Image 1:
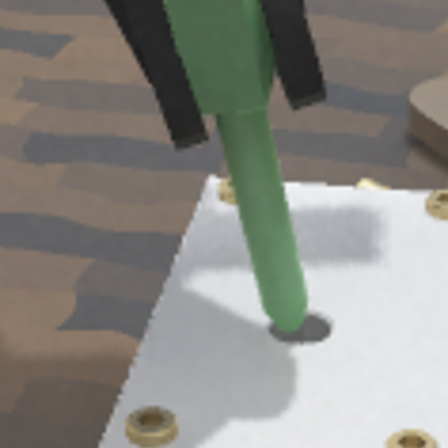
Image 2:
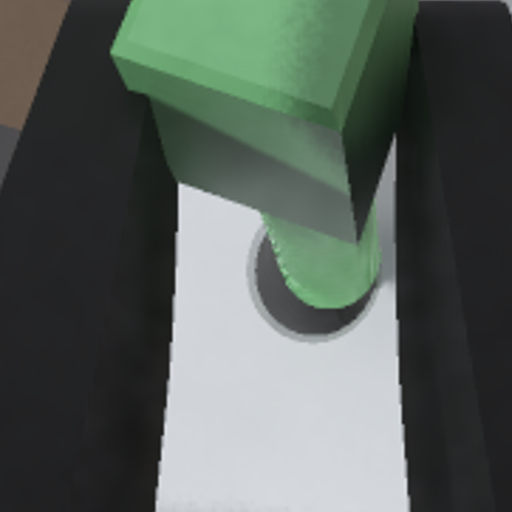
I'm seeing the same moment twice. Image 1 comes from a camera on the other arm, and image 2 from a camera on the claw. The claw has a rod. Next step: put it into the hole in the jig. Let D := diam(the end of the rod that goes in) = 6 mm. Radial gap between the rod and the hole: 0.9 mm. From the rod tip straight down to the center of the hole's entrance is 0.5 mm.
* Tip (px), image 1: [290, 323]
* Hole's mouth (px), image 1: [300, 326]
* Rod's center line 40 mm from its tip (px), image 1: [224, 44]
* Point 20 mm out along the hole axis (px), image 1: [302, 182]
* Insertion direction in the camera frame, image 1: [0.00, 0.79, 0.61]
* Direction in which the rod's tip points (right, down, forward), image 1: [0.19, 0.69, 0.70]
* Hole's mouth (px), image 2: [313, 268]
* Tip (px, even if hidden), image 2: [332, 267]
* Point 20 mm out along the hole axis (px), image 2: [212, 237]
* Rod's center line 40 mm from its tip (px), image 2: [291, 85]
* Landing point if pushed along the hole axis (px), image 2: [334, 268]
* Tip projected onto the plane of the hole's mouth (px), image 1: [290, 327]

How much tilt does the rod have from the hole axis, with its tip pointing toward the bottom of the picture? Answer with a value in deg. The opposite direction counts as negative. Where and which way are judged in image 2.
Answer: 9

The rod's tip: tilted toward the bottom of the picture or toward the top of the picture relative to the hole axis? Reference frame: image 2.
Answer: Down

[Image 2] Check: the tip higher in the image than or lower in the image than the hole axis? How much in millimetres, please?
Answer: 0 mm

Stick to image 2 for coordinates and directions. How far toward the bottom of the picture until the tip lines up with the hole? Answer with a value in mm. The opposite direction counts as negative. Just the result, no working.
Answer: 0

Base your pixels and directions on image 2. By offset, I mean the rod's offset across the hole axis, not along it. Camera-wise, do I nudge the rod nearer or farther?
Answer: farther

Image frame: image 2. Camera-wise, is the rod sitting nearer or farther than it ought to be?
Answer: nearer

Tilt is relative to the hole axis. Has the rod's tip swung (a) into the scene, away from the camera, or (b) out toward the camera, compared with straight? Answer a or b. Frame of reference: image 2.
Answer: a

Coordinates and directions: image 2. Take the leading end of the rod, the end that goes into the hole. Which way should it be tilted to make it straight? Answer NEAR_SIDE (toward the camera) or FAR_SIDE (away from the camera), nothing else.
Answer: NEAR_SIDE

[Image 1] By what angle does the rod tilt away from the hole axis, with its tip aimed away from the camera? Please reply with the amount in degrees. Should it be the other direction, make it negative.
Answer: 8

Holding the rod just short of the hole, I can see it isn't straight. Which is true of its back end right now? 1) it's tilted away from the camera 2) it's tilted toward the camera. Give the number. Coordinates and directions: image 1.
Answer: 2
